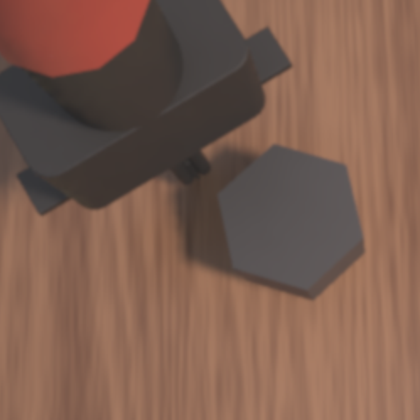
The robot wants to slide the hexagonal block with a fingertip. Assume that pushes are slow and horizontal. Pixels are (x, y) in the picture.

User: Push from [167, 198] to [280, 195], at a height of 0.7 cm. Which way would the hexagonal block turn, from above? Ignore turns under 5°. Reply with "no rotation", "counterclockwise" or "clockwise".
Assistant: clockwise
